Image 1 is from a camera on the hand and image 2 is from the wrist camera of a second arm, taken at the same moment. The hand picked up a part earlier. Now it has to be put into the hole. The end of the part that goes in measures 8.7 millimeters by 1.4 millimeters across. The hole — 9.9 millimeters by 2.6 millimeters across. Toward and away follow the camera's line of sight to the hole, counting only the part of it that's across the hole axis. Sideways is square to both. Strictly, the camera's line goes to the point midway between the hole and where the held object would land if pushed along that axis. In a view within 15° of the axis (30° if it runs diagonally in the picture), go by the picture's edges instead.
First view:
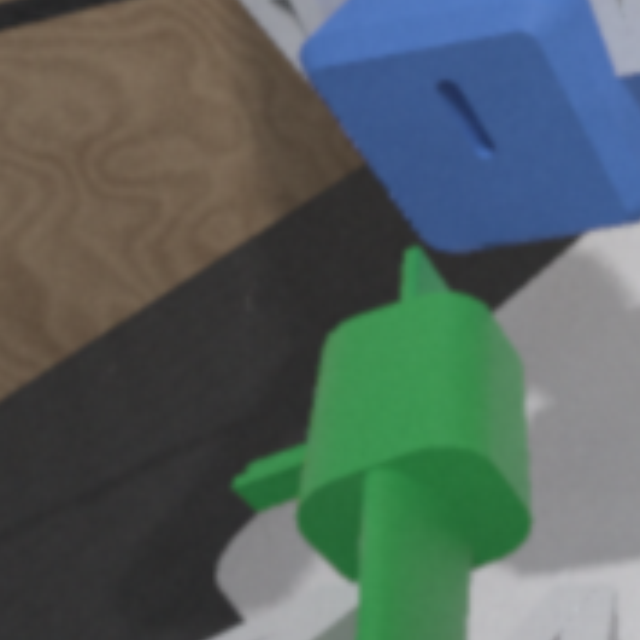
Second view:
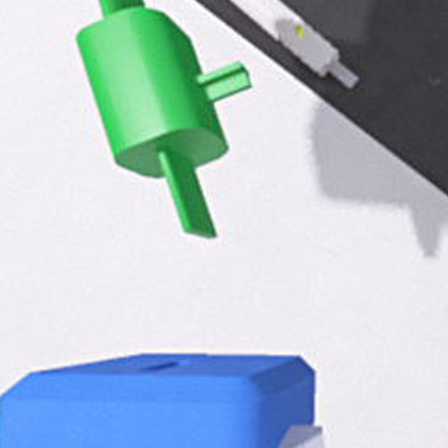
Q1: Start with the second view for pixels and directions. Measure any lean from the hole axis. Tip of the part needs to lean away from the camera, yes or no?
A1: Yes
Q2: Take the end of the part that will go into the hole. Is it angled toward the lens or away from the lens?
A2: Toward the lens
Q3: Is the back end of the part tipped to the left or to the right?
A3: left
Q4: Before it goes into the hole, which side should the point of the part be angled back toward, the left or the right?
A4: It should be angled back toward the left.
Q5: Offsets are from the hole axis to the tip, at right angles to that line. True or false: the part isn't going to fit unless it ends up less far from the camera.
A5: True
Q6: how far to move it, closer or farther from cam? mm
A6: closer, 6.4 mm
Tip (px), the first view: (432, 280)
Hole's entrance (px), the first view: (466, 119)
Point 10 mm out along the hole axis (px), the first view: (429, 174)
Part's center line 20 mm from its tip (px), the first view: (425, 418)
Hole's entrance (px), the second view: (166, 365)
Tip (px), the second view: (202, 235)
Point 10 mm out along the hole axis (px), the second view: (171, 287)
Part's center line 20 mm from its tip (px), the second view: (160, 111)
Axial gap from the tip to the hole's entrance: 0.0179 m
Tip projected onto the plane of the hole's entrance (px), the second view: (195, 359)
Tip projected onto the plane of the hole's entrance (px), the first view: (497, 174)
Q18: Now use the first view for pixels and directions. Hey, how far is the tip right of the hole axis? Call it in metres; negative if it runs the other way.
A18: +0.0055
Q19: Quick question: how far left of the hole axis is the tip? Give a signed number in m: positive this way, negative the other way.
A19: -0.0055
